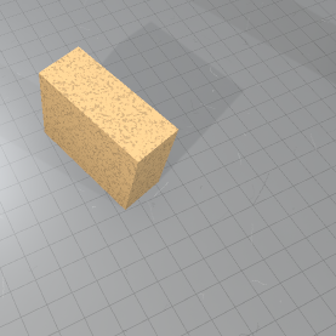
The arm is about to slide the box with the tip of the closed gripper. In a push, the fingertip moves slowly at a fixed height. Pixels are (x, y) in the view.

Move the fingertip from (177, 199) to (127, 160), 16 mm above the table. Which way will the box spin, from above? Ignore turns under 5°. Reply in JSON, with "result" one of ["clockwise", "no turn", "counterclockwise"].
{"result": "no turn"}
